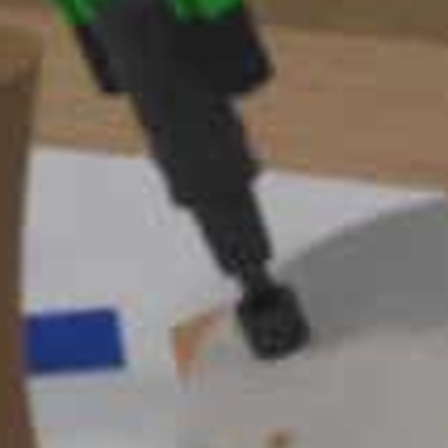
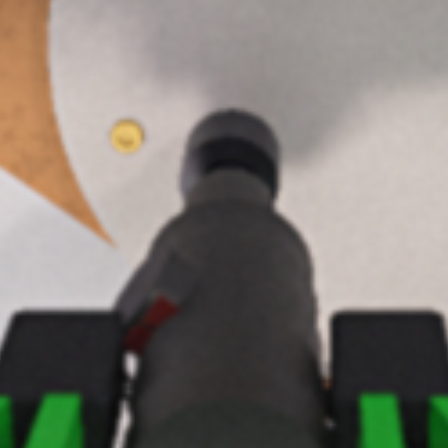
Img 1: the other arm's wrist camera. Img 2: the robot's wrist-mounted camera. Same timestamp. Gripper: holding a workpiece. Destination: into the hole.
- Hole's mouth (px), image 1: (263,300)
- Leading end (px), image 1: (262,299)
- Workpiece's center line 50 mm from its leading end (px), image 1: (161,50)
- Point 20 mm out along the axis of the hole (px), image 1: (221,205)
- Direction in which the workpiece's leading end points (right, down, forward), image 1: [0.31, 0.78, 0.55]
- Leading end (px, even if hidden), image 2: (229,184)
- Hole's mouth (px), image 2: (229,183)
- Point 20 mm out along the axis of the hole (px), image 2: (221,257)
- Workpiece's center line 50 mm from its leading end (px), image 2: (228,411)
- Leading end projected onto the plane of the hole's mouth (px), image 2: (229,183)
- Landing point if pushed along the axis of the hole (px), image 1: (263,300)
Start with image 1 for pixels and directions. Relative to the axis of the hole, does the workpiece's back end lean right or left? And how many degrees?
Right, 1 degree
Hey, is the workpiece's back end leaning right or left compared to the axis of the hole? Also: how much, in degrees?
Right, 1 degree
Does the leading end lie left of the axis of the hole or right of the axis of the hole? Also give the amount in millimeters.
0.0 mm
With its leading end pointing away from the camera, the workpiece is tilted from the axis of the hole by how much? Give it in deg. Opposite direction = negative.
2
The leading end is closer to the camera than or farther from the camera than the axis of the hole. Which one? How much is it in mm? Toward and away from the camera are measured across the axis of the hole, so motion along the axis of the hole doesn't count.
0.0 mm
